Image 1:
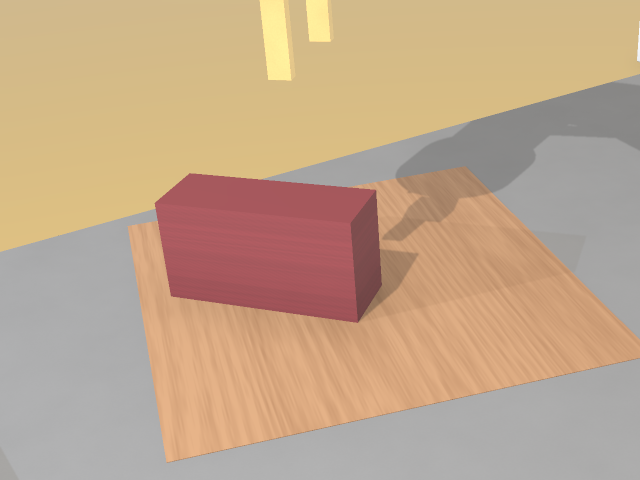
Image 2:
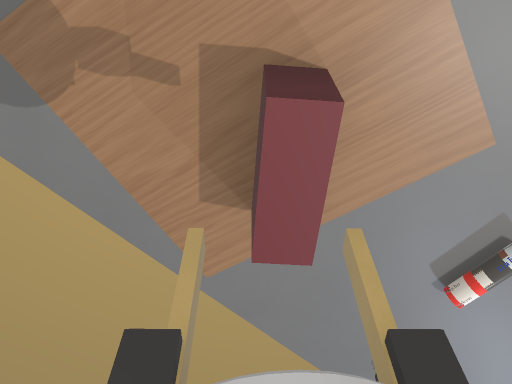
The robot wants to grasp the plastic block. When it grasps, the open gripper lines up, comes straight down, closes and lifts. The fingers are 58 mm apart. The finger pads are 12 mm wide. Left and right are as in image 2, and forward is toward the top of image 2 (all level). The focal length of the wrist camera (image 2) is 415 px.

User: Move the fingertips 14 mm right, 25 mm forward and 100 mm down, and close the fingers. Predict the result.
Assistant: It's held firmly, and lifts cleanly.

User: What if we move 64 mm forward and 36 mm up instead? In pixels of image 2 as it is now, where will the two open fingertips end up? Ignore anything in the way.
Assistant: (174, 136) and (398, 137)

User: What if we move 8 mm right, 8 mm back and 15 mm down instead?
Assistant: (226, 231) and (352, 231)

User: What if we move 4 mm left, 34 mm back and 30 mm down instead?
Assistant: (207, 253) and (318, 254)

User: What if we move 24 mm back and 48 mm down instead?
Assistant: (216, 216) and (322, 217)

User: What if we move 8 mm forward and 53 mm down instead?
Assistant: (213, 160) and (326, 160)

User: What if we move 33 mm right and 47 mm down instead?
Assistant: (279, 179) and (392, 180)

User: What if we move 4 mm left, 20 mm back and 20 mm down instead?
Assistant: (202, 245) and (322, 246)

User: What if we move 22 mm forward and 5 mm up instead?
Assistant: (199, 201) and (353, 202)
